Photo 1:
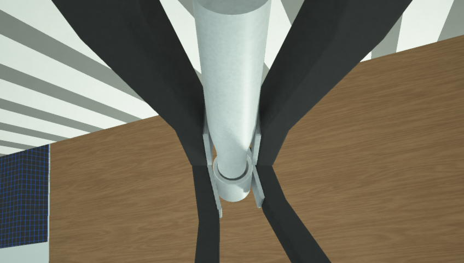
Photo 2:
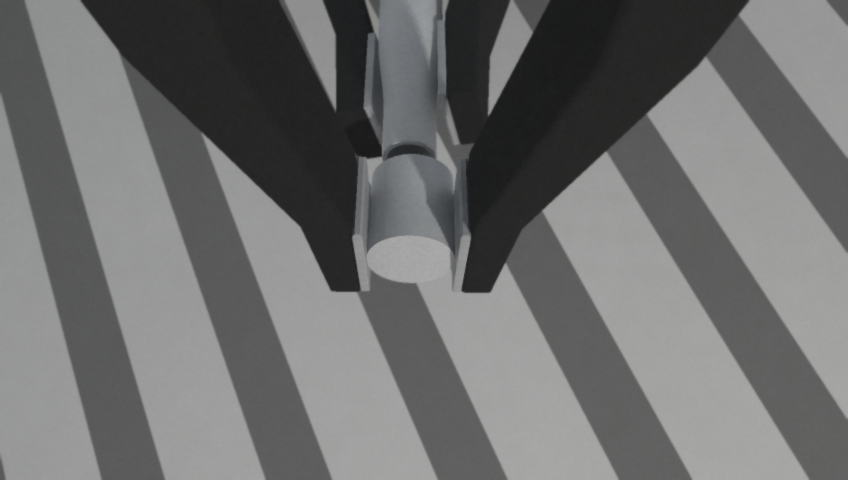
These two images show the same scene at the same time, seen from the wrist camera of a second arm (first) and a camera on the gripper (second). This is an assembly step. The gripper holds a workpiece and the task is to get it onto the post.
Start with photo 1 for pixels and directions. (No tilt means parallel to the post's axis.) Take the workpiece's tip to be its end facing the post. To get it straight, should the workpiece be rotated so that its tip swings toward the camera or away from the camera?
Toward the camera

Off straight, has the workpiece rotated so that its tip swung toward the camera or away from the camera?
Away from the camera

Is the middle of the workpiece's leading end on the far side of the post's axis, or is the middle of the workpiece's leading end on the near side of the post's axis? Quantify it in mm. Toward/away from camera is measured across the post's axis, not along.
Far side, 1.4 mm

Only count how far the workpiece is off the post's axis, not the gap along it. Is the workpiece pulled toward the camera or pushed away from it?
pushed
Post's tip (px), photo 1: x=231, y=165
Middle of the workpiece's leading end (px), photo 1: x=232, y=166
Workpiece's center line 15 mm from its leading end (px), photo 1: x=232, y=181
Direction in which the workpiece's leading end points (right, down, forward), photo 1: [0.00, -0.53, -0.85]
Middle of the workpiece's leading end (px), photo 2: x=412, y=180
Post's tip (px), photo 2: x=409, y=158
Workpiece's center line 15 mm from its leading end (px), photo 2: x=411, y=246
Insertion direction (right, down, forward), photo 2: [0.00, -0.86, 0.51]
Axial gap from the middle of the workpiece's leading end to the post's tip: 4.1 mm
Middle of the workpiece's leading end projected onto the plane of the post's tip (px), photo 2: x=412, y=163
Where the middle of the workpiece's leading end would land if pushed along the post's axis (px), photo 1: x=232, y=161
